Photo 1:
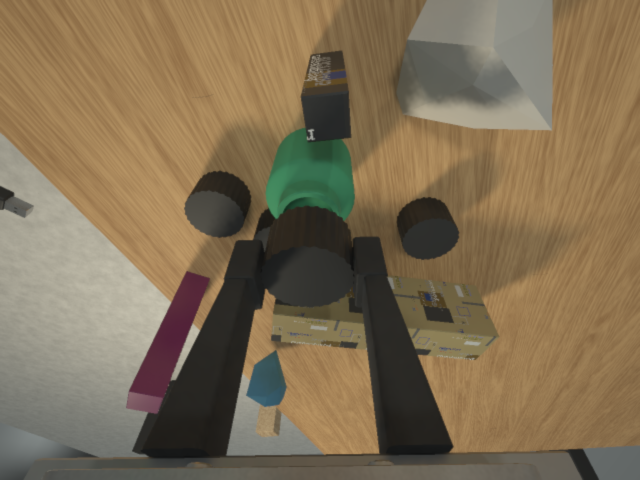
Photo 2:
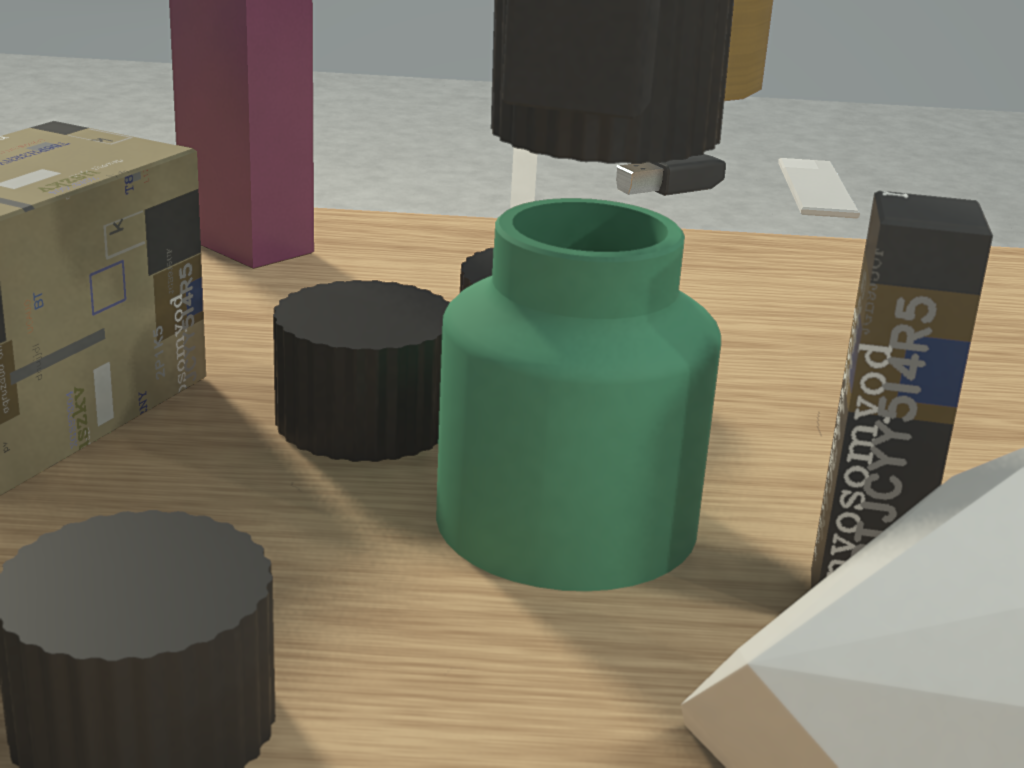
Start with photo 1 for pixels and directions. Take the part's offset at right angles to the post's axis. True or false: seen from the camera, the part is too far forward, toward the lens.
True

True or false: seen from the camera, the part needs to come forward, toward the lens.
False

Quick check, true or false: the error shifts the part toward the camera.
True

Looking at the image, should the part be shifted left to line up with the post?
Yes

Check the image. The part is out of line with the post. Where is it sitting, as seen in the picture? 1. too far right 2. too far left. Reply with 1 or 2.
1

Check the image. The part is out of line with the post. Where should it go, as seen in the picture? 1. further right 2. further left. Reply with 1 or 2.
2
